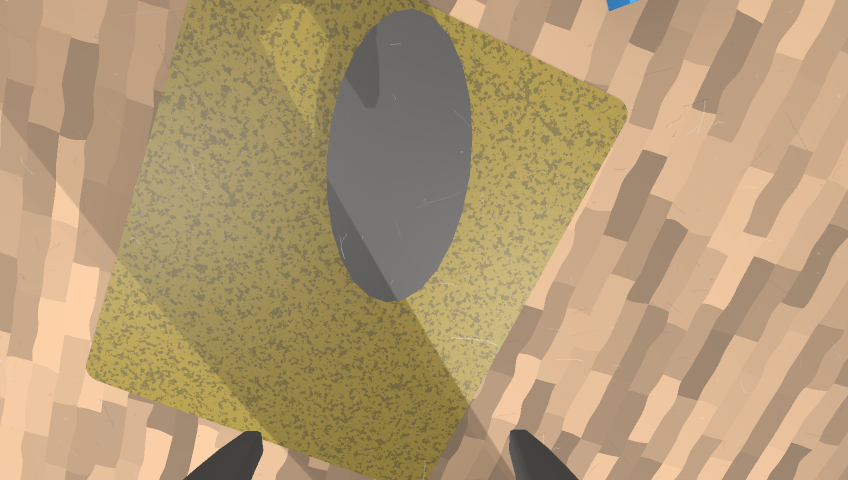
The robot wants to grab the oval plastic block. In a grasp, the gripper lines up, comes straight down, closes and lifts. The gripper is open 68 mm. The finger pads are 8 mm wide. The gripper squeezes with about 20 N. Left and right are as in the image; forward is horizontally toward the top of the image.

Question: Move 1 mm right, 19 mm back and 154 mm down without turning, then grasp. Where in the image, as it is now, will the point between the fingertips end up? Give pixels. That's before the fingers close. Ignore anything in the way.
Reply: (406, 288)

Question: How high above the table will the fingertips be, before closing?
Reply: 13 mm

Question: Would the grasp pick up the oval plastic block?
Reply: No

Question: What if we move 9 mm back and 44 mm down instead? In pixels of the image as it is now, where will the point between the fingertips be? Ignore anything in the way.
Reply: (394, 380)

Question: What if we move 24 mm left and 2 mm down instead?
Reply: (299, 436)

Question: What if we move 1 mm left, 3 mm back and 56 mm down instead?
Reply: (392, 349)

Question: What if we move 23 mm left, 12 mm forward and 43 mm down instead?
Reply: (327, 328)

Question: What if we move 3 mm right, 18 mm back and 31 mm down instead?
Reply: (403, 421)

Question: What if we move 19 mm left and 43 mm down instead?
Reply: (340, 358)
